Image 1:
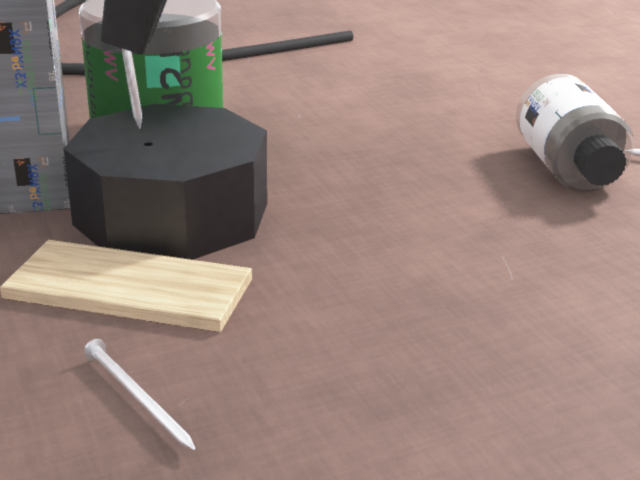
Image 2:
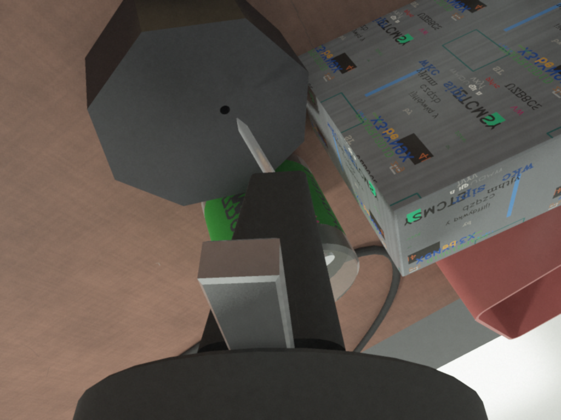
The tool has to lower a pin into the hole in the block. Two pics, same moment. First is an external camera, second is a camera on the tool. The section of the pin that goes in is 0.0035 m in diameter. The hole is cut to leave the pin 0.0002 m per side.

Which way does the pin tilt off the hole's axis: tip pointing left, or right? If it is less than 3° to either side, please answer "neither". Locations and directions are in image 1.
Right
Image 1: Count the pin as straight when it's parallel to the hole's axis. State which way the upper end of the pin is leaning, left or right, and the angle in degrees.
Left, 5 degrees
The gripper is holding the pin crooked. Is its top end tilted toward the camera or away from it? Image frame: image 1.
away
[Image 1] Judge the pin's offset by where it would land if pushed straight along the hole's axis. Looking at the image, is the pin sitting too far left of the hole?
Yes
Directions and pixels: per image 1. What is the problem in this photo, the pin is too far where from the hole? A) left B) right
A
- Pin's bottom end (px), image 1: (140, 128)
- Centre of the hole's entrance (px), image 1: (148, 144)
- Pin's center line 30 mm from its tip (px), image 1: (127, 52)
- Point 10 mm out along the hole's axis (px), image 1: (146, 120)
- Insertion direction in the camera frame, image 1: [-0.02, 0.88, 0.48]
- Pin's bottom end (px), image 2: (237, 118)
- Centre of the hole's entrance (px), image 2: (225, 110)
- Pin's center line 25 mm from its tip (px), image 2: (267, 169)
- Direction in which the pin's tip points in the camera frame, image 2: [-0.44, -0.77, 0.46]
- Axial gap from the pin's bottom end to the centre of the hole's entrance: 6.7 mm
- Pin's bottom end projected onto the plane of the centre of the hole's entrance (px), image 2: (232, 107)
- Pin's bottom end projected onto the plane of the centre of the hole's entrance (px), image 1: (141, 144)
